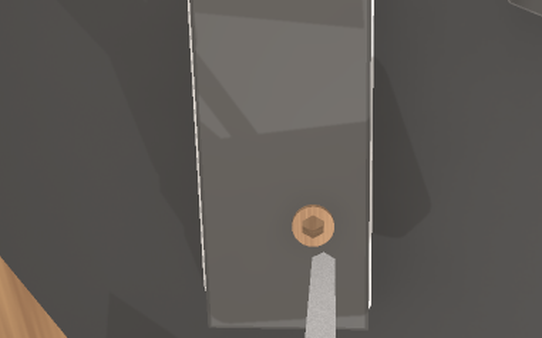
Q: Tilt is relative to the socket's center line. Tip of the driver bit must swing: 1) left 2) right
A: 1

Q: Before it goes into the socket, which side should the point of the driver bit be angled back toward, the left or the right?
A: It should be angled back toward the left.

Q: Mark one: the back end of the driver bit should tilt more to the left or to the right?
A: right

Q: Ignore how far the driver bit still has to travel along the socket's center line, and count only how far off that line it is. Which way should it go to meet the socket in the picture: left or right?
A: Left

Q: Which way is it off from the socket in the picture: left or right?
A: Right

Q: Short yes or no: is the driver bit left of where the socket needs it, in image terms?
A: No

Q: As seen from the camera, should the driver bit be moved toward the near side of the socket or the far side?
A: near

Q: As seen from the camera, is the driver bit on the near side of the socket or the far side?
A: far
